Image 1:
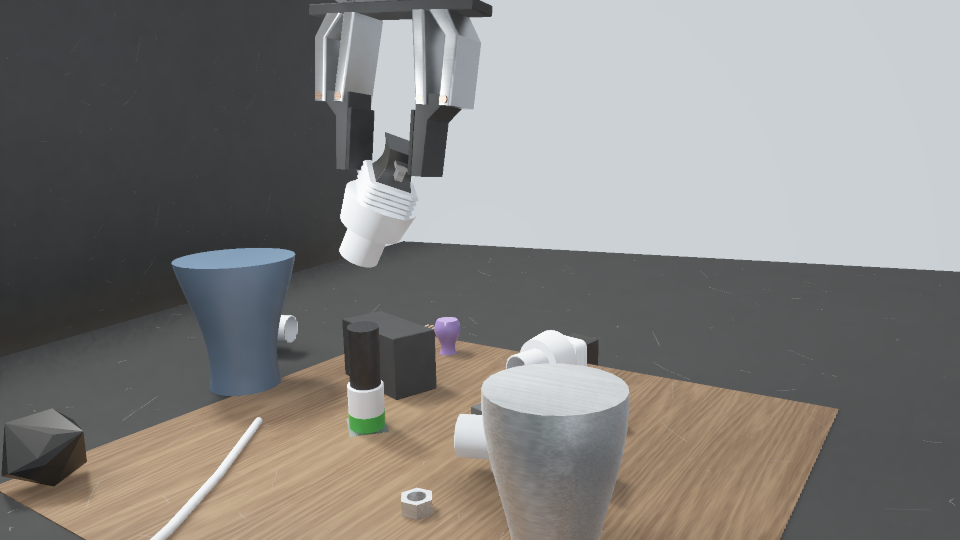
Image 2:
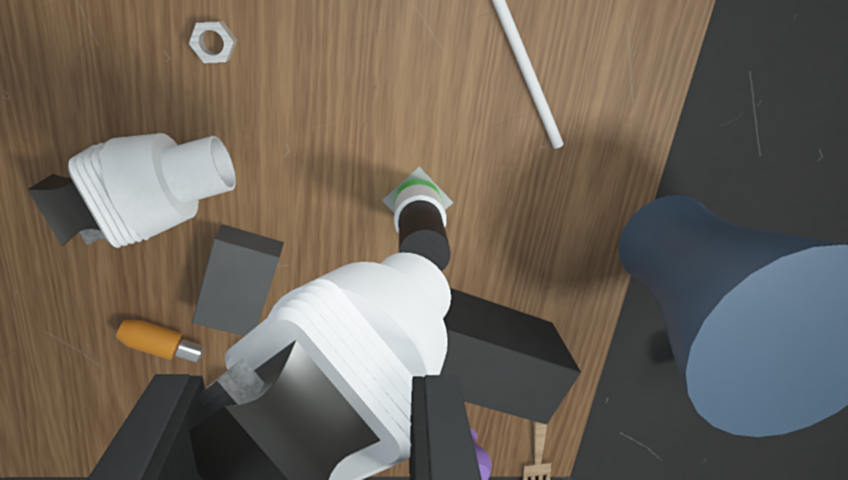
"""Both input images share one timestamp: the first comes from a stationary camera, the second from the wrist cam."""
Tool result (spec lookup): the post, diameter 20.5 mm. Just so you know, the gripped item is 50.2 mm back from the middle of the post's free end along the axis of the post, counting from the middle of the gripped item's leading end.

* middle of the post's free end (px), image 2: (424, 254)
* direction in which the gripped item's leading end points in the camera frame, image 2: [0.39, -0.39, 0.84]

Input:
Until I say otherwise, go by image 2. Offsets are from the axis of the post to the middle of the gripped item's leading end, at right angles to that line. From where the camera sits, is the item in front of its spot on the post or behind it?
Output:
in front

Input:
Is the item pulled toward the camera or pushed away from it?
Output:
pulled
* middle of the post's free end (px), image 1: (362, 326)
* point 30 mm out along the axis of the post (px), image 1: (360, 282)
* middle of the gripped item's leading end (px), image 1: (358, 256)
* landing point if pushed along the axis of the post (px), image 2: (408, 232)
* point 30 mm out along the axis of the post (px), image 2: (429, 288)
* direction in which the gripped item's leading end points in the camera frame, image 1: [-0.41, 0.82, 0.39]

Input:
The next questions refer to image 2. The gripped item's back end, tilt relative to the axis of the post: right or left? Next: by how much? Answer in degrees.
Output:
left, 26°
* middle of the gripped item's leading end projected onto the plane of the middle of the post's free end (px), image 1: (362, 332)
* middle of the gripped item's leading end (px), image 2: (412, 289)
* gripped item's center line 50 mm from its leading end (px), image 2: (322, 393)

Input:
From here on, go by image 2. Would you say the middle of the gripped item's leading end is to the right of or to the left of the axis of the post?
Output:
left

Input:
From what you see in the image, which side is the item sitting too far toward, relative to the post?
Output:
The left
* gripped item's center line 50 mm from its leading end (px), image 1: (388, 185)

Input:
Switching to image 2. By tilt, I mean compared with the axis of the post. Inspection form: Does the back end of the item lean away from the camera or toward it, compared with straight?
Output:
The back end leans 2° away from the camera.
